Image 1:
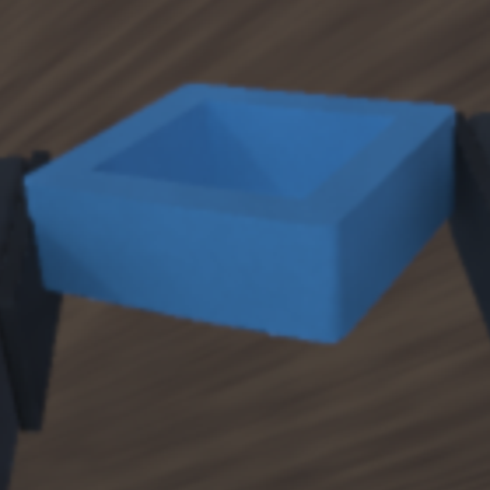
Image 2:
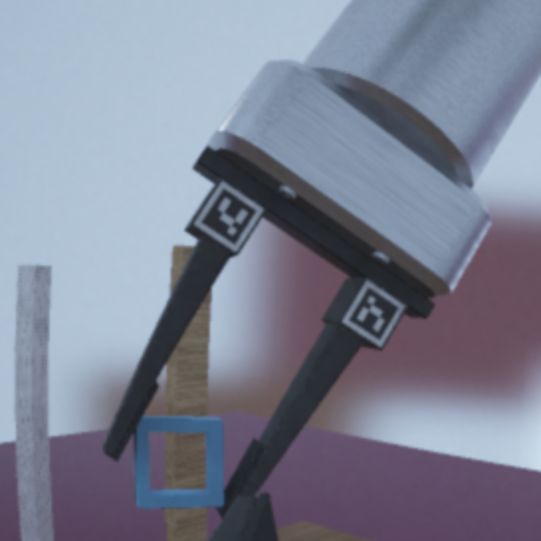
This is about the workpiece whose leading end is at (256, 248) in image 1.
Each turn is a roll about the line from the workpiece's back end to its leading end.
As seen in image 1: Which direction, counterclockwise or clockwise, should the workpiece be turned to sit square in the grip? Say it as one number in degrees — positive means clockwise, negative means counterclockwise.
-29
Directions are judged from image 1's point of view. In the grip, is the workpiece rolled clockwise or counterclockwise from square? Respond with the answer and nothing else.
clockwise
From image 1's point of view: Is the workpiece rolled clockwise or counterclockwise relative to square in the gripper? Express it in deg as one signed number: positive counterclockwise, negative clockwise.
-29
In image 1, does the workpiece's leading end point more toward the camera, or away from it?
away
